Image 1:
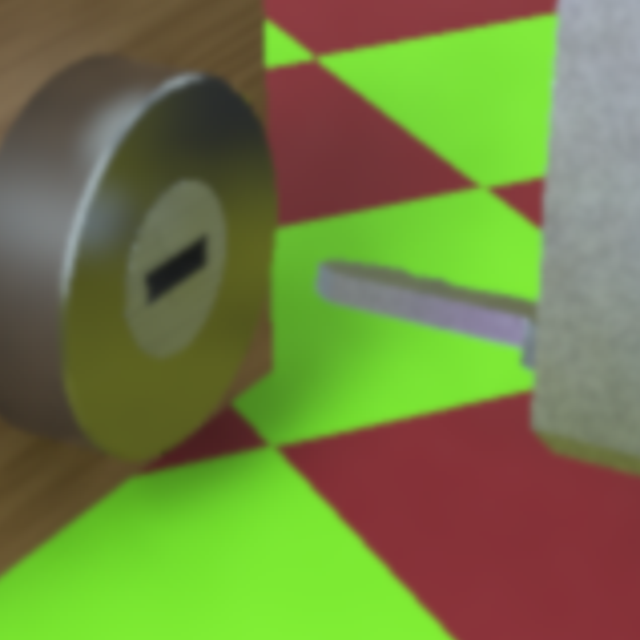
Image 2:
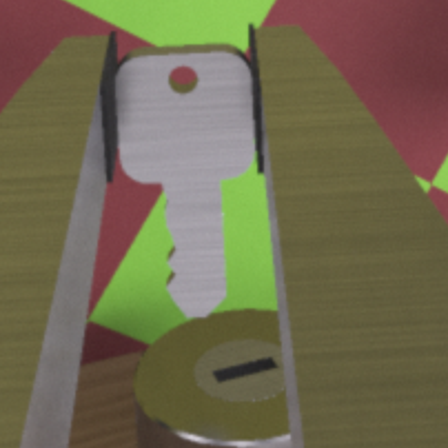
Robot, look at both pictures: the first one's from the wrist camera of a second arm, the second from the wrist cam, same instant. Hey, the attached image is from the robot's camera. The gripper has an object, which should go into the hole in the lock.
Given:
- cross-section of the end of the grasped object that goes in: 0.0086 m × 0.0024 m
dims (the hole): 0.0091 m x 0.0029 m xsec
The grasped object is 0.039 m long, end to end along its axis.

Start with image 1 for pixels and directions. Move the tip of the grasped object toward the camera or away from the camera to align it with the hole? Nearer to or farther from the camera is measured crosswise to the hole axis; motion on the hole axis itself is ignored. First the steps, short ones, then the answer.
Image 1: tip at [325, 275], hole at [176, 269]
Image 2: tip at [196, 312], hole at [245, 369]
Let g be the gap along the axis, d the offset away from image 1's camera, and s the offset downward in image 1
s ≈ -2.3 mm
In image 1 it looks 11.7 mm out along the axis: 0.86 g + 0.51 d = 11.7
In image 2 it looks -6.4 mm across the axis (right is positive): -0.98 d + 0.2 s = -6.4
Solving: g = 10.0 mm, d = 6.1 mm
Answer: toward
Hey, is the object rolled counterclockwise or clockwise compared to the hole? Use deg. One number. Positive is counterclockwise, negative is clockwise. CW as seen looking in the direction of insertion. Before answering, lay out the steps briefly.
Across its tip, its midline runs from [323, 289] to [327, 260]
Matched to the hole, that would run from [325, 288] to [324, 261]
So it's rolled about 17° clockwise
Answer: -17
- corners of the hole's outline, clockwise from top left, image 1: [144, 273], [206, 232], [207, 264], [146, 307]
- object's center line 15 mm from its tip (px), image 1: [491, 314]
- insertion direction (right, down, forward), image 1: [-0.83, -0.20, 0.53]
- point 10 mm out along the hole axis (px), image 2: [242, 306]
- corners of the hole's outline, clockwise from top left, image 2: [211, 371], [271, 356], [278, 367], [218, 383]
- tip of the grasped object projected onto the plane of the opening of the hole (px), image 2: [200, 376]
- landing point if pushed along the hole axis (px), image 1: [219, 250]
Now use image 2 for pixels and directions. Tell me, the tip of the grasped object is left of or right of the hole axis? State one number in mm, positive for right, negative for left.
-6.4
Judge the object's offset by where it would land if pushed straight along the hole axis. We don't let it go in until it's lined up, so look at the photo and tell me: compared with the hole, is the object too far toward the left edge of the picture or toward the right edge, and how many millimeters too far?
Toward the left edge, 6.4 mm
